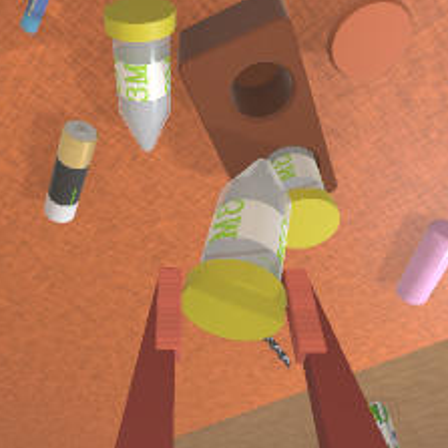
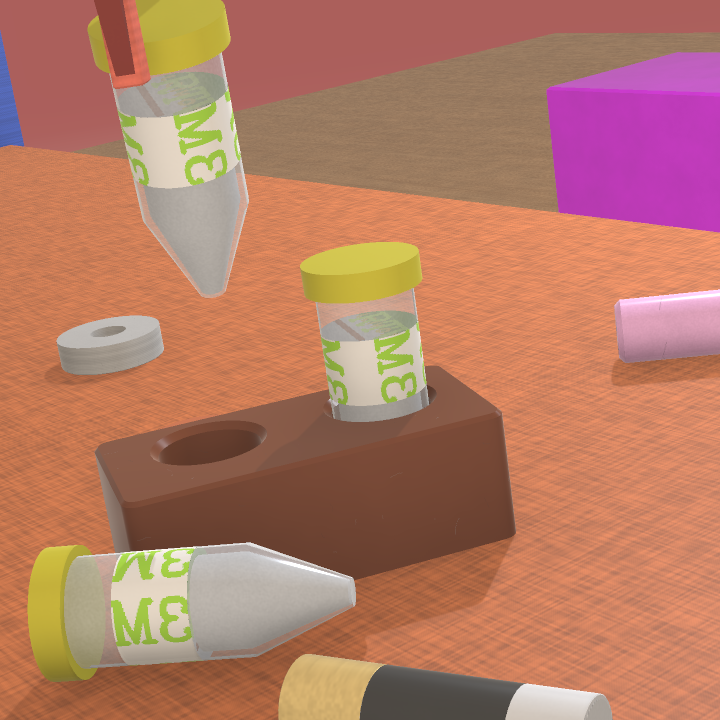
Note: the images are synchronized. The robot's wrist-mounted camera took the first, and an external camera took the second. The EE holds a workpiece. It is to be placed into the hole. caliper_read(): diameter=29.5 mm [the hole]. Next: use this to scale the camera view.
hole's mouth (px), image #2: [208, 442]
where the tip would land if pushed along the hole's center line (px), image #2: [239, 443]
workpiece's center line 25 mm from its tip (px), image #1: [254, 203]
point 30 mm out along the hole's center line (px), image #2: [190, 341]
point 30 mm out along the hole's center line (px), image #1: [269, 127]
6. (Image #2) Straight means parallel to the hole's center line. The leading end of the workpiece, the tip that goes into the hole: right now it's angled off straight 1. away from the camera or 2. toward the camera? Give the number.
1
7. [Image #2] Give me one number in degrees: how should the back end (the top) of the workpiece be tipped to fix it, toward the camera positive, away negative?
-14.3°
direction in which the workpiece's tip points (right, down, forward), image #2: [0.12, 0.84, 0.53]
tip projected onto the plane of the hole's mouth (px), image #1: [252, 110]
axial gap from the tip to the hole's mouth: 45 mm
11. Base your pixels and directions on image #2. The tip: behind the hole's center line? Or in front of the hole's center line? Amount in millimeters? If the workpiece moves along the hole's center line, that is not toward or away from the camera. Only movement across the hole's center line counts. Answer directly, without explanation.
in front, 6 mm
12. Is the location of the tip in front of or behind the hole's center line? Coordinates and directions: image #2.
in front
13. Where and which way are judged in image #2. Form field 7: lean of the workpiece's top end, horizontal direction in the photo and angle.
Left, 1.7°
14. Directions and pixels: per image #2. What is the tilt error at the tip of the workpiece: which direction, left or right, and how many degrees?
Right, 1.7°
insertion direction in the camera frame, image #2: [0.14, 0.94, 0.31]
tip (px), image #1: [262, 165]
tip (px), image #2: [212, 291]
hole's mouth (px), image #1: [261, 93]
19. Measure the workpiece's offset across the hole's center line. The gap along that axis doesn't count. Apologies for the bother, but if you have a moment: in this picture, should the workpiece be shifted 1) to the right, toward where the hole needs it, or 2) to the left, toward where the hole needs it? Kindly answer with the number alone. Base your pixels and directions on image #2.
2
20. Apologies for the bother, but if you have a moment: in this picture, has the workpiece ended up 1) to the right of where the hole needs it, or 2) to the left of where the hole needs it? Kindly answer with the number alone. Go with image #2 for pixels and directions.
1
